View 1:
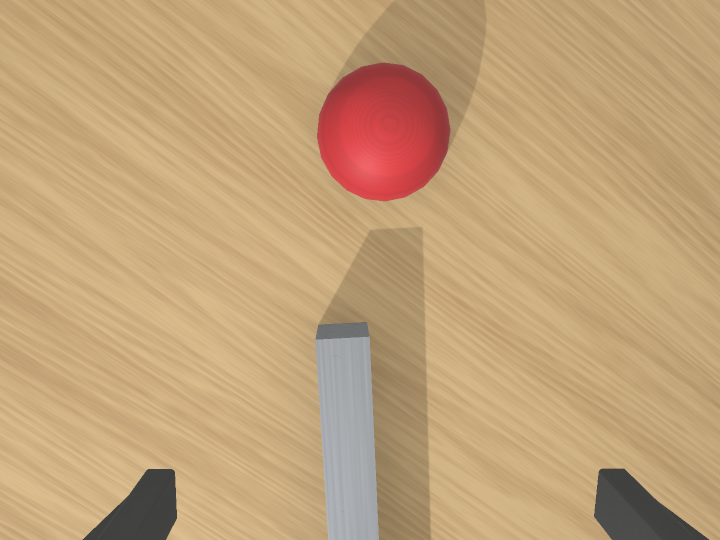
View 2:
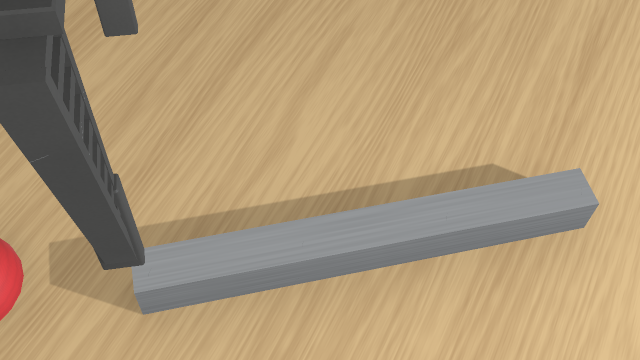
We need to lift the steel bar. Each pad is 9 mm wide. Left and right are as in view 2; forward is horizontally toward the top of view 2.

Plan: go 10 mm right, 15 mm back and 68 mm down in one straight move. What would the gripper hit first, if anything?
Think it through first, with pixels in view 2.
Path of the gripper's tip: (122, 131) to (178, 273)
Height above the table: 92 mm to 24 mm
Nothing is in the way.
Answer: Nothing
